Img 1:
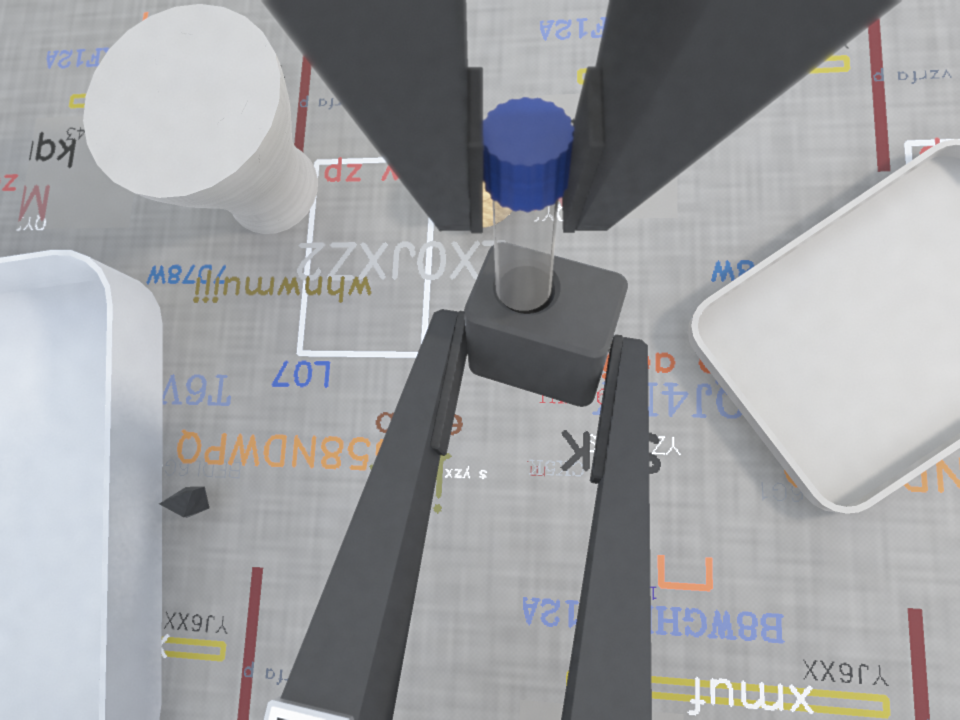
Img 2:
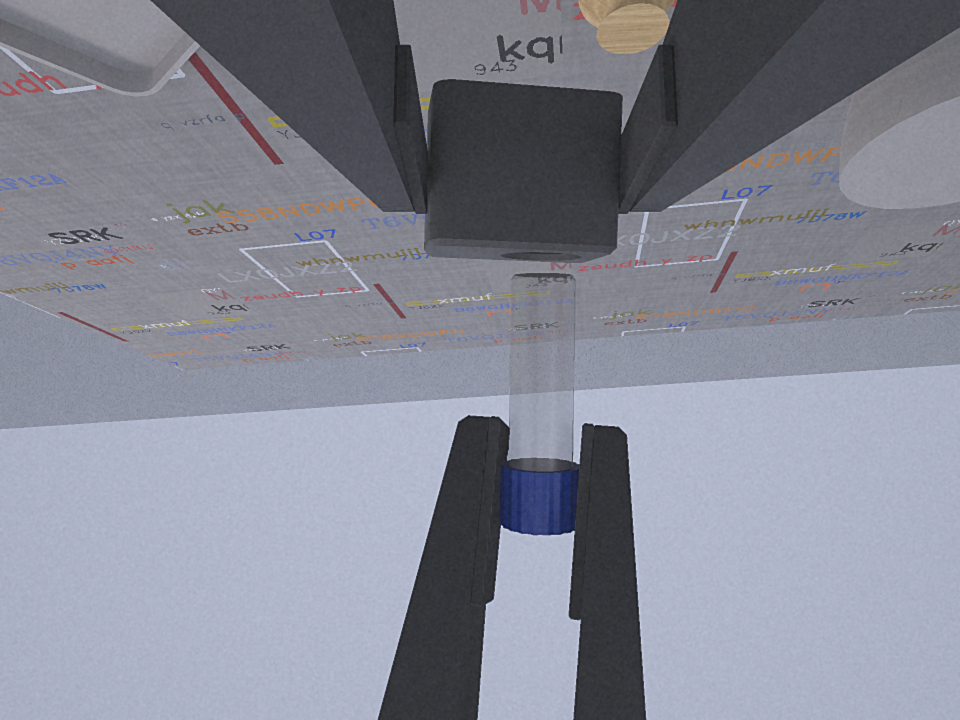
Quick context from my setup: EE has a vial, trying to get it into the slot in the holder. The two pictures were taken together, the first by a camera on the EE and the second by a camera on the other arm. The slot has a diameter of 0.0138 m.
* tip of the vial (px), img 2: (543, 275)

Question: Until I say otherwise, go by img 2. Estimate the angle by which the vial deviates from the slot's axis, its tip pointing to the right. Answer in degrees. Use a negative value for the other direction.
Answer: -1
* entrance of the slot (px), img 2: (540, 256)
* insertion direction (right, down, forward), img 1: [0.02, 0.46, 0.89]
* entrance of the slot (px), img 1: (526, 286)
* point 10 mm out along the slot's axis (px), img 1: (528, 262)
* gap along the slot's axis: 4 mm
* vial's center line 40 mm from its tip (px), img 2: (540, 478)
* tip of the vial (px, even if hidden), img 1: (523, 289)
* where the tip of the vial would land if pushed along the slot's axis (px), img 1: (522, 298)

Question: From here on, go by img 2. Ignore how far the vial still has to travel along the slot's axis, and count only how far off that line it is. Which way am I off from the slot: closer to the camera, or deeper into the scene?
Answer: Closer to the camera.

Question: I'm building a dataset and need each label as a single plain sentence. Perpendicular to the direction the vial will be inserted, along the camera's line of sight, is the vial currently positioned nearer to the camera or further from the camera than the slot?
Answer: It is positioned nearer to the camera.

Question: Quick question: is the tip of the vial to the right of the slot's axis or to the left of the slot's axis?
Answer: right
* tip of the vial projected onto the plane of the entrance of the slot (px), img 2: (543, 254)
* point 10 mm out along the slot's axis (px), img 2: (539, 306)

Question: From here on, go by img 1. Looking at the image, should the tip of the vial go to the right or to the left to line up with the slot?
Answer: right

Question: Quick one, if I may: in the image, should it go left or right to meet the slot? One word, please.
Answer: right
